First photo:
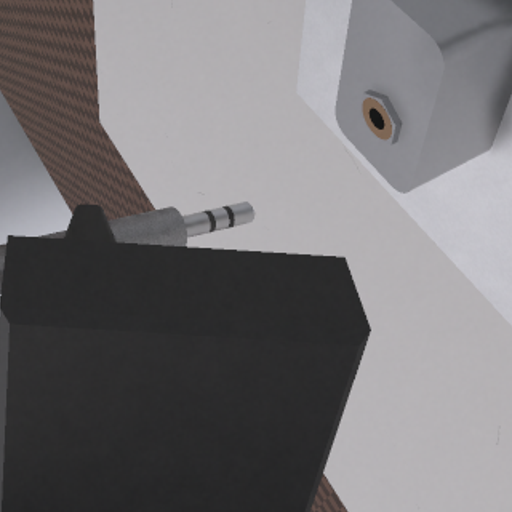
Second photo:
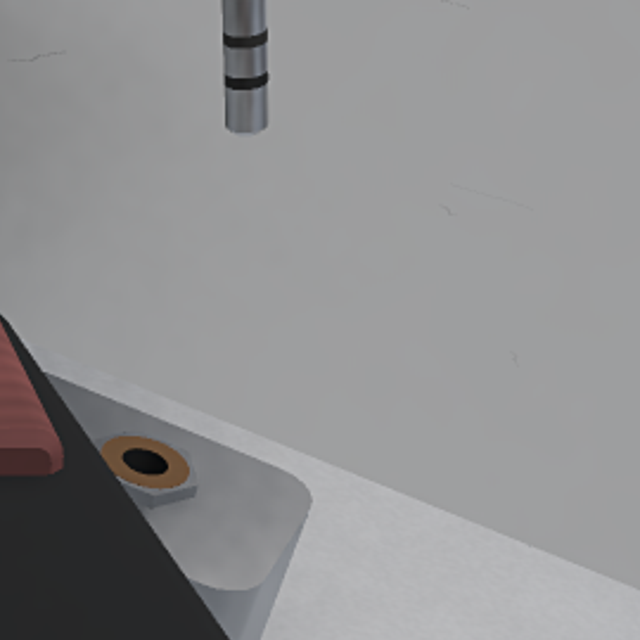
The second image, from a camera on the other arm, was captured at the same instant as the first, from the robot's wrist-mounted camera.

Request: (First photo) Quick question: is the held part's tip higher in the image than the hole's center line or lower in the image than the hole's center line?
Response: Lower
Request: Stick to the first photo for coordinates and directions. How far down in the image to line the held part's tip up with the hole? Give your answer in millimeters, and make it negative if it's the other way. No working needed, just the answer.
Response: -4
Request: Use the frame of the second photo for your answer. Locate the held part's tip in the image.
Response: (247, 130)
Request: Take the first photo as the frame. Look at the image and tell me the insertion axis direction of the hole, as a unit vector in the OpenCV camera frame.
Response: [0.89, -0.42, 0.18]
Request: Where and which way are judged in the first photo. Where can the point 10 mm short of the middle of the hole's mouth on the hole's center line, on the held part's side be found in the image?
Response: (328, 142)
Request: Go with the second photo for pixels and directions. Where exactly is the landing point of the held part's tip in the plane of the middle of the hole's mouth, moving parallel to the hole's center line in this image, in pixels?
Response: (151, 425)
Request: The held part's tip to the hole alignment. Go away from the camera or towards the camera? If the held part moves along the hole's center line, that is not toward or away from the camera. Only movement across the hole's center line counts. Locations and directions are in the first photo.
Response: Away
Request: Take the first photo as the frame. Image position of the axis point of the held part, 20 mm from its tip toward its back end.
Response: (141, 237)
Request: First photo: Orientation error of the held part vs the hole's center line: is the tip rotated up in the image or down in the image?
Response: Down
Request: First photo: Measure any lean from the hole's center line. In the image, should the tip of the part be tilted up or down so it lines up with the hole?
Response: up
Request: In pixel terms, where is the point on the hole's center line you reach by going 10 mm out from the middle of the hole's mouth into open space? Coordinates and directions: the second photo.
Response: (176, 366)
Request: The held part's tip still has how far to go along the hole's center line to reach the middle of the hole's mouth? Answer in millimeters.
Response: 29 mm
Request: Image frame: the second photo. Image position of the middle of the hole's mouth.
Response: (145, 462)
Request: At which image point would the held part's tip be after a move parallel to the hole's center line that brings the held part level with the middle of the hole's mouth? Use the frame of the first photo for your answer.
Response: (401, 136)
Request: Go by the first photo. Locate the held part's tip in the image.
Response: (250, 211)
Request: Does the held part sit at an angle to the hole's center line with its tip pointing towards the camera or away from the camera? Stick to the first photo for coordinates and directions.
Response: Away
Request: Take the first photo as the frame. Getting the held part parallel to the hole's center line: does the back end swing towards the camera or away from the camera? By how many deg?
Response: Away, 14°
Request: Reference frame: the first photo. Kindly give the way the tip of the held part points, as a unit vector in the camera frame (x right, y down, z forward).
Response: [0.91, -0.18, 0.38]
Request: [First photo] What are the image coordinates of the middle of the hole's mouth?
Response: (376, 118)
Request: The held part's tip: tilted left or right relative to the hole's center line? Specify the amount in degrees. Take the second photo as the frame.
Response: Right, 18°
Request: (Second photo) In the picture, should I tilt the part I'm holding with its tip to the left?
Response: Yes
